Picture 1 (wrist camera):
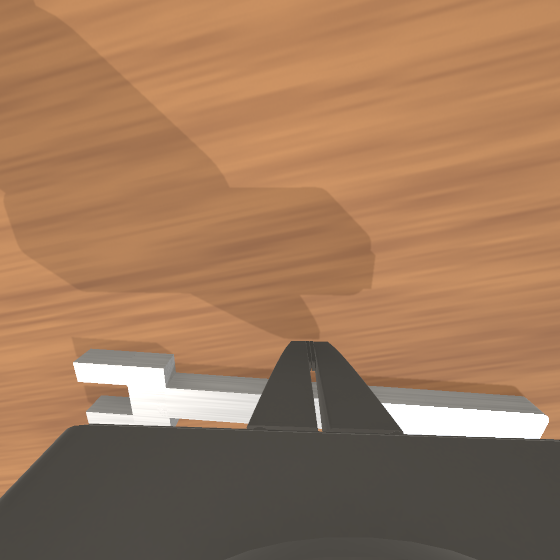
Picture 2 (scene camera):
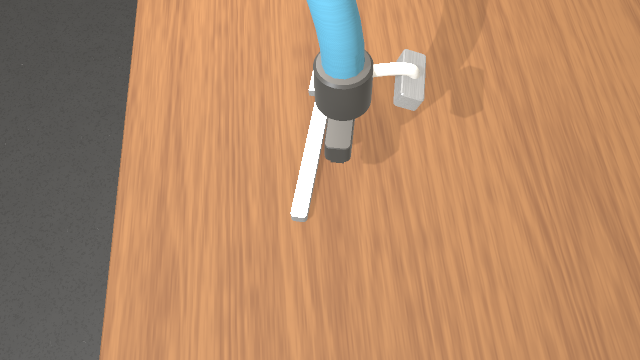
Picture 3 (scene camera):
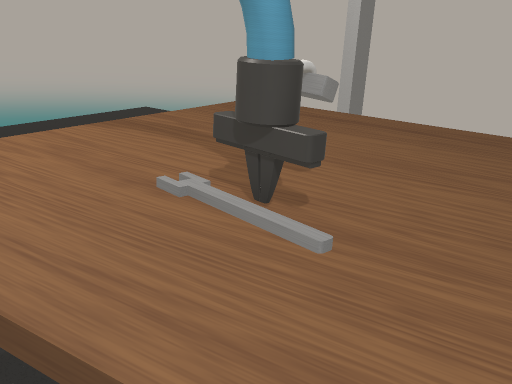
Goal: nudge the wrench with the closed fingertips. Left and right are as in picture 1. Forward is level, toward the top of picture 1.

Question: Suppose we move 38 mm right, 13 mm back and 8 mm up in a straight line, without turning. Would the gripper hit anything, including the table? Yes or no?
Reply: No
